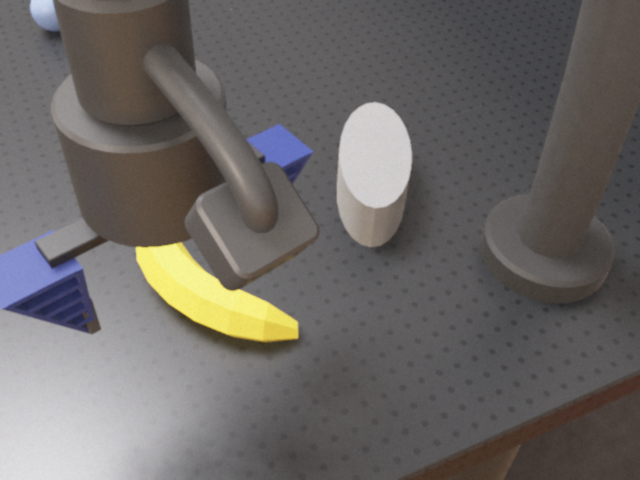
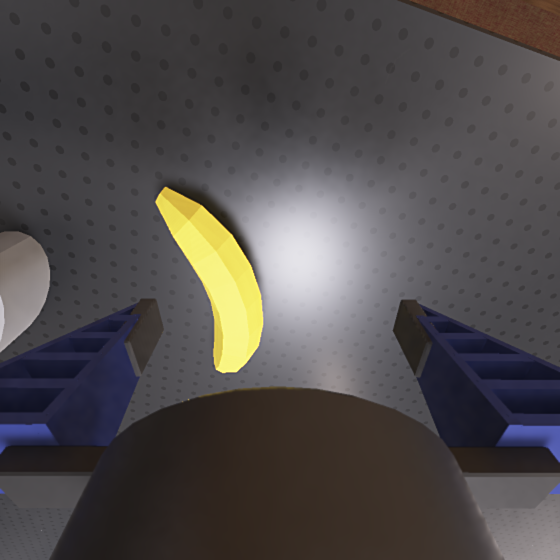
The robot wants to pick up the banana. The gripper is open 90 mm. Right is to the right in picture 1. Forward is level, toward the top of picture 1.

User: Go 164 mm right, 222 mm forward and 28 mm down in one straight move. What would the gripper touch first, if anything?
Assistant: Nothing
